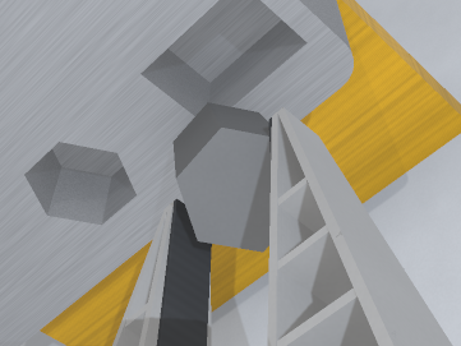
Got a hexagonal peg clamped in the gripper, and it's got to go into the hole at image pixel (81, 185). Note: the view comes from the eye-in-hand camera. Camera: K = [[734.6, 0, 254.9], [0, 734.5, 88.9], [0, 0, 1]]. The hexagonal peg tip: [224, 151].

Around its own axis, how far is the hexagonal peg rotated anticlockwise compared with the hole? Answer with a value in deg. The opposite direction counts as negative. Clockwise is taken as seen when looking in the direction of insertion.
+1

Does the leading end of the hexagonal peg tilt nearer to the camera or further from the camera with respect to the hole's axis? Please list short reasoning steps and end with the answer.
Leading end at [224, 151]
30 mm back along its center line: [235, 174]
If it were straight, that would be at [224, 231]
The difference has a component of 47.5 px nearer to the camera
At about 3.42 px/mm, that's 47.5 / 3.42 = 13.9 mm
Its tail end leans asin(13.9 / 30) = 28° that way, so its leading end points further from the camera
Final answer: Further

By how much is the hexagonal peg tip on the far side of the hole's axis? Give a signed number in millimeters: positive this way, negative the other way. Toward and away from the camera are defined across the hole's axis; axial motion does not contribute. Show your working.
Leading end at [224, 151], hole at [81, 185]
Gap along the axis ≈ 7.7 mm
Pushed straight in, it lands at [224, 133]
Its miss has a component of 68.6 px nearer to the camera
Scale that way ≈ 2.85 px/mm
Offset = 68.6 / 2.85 = 24.1 mm
Final answer: -24.1
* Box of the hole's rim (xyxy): [27, 143, 134, 223]
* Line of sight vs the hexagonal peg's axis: 11°
